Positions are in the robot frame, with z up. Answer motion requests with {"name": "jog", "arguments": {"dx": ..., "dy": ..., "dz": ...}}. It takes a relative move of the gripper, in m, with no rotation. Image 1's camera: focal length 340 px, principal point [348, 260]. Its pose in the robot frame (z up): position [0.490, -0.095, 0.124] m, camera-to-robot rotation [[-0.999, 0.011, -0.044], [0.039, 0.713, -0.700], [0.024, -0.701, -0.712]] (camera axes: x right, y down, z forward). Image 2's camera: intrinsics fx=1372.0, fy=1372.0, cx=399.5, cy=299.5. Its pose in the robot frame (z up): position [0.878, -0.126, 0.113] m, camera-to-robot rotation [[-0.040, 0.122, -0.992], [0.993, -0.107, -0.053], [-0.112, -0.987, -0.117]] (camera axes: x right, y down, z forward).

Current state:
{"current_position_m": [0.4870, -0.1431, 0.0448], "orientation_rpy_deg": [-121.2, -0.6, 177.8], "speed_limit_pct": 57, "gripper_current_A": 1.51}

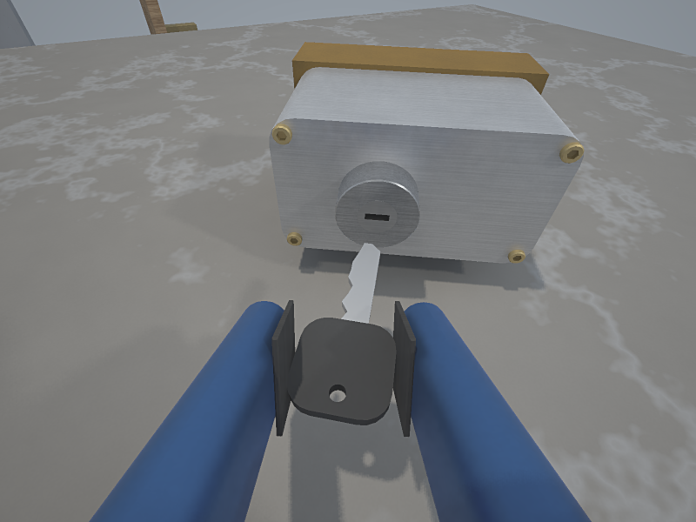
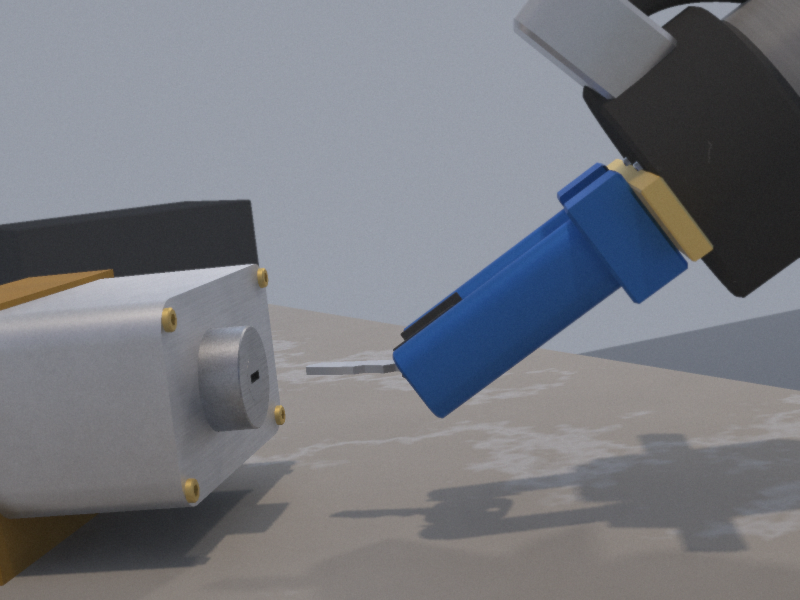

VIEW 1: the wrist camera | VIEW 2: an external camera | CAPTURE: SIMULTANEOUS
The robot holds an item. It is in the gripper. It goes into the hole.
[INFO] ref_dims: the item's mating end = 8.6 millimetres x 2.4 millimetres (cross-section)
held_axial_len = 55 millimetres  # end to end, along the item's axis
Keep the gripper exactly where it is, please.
{"name": "jog", "arguments": {"dx": 0.0000, "dy": 0.0000, "dz": 0.0000}}
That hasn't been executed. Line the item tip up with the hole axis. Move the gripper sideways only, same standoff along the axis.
{"name": "jog", "arguments": {"dx": -0.0025, "dy": 0.0003, "dz": -0.0012}}
